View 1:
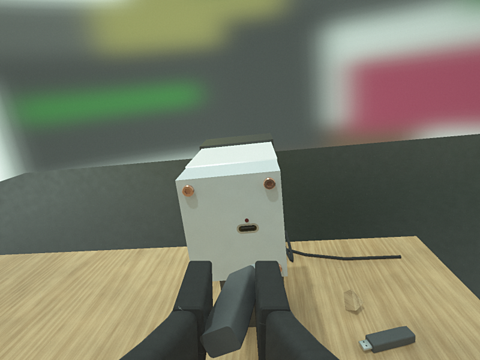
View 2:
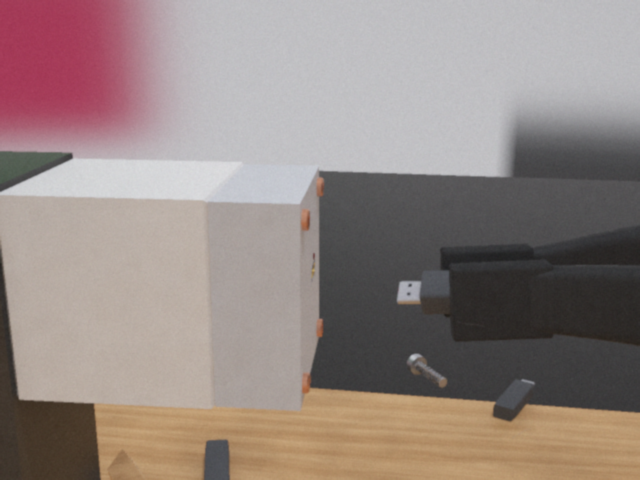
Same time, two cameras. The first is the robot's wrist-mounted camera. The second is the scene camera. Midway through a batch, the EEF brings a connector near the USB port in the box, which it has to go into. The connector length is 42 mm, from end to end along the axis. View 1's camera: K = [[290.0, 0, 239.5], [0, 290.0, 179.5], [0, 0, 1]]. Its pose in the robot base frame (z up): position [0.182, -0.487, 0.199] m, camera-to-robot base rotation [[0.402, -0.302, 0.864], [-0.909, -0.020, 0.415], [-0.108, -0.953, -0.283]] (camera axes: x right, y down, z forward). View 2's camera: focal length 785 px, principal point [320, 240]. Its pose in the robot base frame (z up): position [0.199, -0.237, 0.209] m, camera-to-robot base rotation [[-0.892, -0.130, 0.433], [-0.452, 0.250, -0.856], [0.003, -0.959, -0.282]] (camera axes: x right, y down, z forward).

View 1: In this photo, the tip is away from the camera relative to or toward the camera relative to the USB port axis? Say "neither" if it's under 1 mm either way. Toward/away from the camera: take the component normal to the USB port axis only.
away
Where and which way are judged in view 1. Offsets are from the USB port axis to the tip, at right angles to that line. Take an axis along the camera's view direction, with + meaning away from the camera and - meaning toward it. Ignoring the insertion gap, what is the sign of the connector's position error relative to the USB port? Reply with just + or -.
+
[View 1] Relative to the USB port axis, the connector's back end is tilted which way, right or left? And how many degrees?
left, 10 degrees
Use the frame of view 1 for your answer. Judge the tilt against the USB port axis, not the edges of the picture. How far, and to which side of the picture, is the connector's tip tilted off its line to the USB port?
10° to the right
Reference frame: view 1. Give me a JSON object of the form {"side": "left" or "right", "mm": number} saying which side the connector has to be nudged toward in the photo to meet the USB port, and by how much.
{"side": "left", "mm": 0.8}
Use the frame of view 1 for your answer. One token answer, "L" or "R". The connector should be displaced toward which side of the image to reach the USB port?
L
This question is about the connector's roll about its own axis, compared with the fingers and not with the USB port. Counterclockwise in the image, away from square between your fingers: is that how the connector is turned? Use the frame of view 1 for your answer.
Yes
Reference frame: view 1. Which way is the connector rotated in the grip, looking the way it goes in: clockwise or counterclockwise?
counterclockwise
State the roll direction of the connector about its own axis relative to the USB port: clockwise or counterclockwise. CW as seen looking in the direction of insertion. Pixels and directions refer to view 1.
counterclockwise
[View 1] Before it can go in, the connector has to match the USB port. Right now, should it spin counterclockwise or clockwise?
clockwise
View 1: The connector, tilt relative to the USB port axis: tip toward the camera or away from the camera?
away
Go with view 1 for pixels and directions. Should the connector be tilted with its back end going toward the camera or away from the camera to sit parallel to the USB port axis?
away
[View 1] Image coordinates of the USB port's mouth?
[247, 228]
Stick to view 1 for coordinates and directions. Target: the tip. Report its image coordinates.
[248, 268]
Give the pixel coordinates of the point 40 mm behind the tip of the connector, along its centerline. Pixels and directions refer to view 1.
[222, 337]
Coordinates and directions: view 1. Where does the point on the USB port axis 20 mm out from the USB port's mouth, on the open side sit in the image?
[246, 249]
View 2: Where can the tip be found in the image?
[398, 292]
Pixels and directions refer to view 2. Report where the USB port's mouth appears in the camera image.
[313, 270]
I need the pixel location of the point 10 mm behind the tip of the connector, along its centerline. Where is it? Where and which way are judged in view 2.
[432, 292]
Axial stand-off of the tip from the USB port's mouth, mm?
25.3 mm
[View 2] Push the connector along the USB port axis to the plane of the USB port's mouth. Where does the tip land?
[313, 289]
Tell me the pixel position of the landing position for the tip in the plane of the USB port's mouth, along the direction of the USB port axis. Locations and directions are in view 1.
[249, 239]
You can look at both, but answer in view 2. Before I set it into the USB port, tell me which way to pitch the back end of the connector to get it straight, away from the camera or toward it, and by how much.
Away from the camera by 11°
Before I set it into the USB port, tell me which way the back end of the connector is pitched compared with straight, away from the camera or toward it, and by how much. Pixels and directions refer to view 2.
Toward the camera by 11°
